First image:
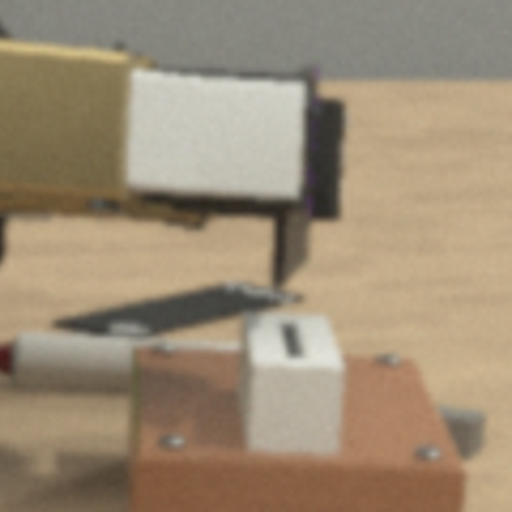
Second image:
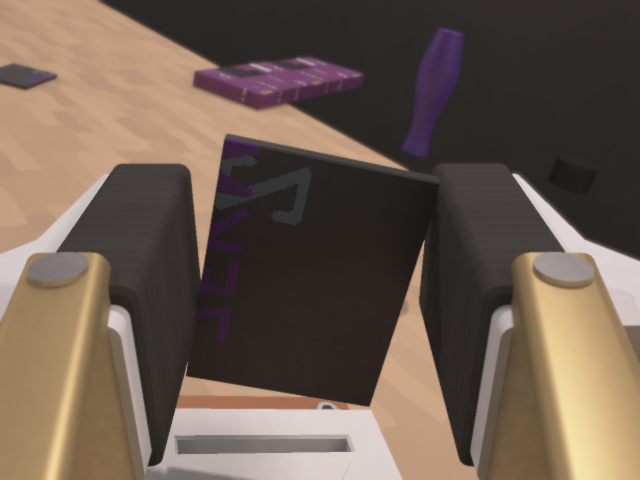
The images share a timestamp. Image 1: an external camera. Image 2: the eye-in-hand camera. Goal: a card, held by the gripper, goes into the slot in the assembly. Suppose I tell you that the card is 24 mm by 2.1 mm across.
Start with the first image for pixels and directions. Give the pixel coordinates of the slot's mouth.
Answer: (291, 339)

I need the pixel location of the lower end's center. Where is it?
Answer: (289, 273)

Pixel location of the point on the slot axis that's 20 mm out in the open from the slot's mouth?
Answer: (299, 216)

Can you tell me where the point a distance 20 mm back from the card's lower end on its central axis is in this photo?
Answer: (296, 149)

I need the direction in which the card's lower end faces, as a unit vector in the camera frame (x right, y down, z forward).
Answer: [-0.07, 0.97, 0.23]

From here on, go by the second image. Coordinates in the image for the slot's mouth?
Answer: (267, 443)

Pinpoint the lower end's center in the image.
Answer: (278, 387)

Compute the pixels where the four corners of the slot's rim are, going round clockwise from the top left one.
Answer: (177, 437), (347, 436), (352, 449), (178, 451)

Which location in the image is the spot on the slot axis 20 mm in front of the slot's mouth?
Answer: (297, 324)

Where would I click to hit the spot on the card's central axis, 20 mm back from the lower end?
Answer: (311, 254)

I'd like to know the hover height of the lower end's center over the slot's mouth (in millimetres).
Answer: 10.7

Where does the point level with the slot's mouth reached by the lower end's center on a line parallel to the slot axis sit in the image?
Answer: (263, 448)

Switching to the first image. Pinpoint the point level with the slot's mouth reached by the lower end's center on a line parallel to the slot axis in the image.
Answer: (285, 337)

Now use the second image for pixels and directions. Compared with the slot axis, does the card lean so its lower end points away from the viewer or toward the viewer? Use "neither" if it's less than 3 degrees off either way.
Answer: neither

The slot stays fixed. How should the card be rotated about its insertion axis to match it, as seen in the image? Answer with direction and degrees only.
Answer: counterclockwise 13 degrees

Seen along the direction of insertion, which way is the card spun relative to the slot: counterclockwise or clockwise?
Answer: It's spun clockwise.

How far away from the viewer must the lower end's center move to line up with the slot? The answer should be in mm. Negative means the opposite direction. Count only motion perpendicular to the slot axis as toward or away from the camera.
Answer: 1.1

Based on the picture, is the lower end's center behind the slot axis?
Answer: No
